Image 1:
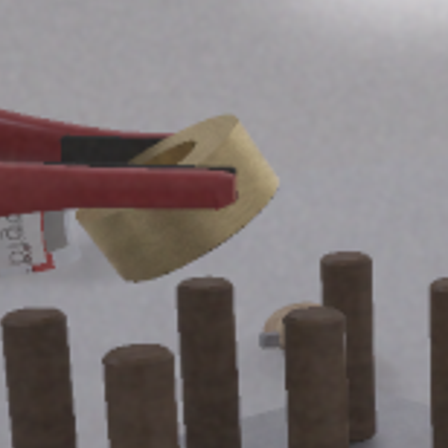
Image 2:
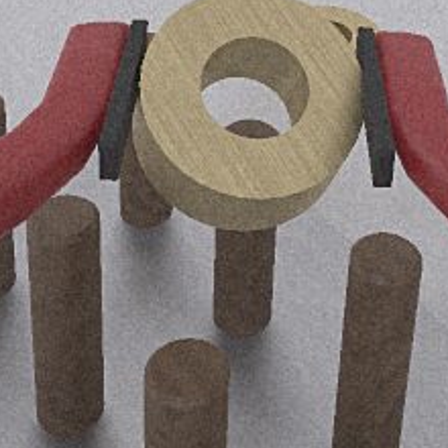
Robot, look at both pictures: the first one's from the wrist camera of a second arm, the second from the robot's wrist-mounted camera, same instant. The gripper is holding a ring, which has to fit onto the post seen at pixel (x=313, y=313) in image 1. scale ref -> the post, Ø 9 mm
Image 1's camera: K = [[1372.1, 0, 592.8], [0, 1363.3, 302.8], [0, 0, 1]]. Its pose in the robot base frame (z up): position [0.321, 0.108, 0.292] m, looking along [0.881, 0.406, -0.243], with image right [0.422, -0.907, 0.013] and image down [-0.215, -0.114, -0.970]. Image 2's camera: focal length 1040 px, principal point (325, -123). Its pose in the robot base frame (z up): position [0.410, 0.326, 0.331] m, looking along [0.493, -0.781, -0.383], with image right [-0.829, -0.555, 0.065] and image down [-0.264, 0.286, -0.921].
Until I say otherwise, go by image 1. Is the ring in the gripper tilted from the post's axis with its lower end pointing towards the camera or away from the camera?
Away

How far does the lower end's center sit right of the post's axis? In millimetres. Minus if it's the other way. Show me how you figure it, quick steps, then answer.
Lower end at (201, 227), post at (313, 313)
Gap along the axis ≈ 13.0 mm
Pushed straight on, it lands at (206, 314)
Its miss has a component of 107.5 px left
Scale that way ≈ 7.01 px/mm
Offset = 107.5 / 7.01 = 15.3 mm
So: -15.3

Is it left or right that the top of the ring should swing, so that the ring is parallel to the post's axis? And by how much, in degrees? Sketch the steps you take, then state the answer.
Lower end at (201, 227)
10 mm back along its center line: (160, 171)
If it were straight, that would be at (197, 159)
The difference has a component of 37.1 px left
At about 7.37 px/mm, that's 37.1 / 7.37 = 5.0 mm
Its top leans asin(5.0 / 10) = 30° that way, so its lower end points right
So: Right, 30 degrees

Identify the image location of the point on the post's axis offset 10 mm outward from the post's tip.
(311, 247)

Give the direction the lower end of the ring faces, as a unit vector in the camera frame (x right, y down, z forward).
[0.45, 0.78, 0.44]

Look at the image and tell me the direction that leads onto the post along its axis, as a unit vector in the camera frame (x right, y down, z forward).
[-0.01, 0.97, 0.24]

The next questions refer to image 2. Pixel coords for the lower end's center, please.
(240, 124)

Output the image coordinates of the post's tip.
(250, 135)

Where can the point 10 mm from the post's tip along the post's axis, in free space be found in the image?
(252, 75)

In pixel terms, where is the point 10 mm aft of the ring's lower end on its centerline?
(254, 89)

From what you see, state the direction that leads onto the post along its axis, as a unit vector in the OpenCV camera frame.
[-0.07, 0.92, 0.38]

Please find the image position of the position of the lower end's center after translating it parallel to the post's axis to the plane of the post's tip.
(236, 209)

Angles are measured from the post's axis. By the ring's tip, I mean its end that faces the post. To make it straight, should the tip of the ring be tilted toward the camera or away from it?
The tip should be tilted 30° toward the camera.

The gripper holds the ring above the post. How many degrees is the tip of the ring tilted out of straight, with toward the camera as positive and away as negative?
-30°
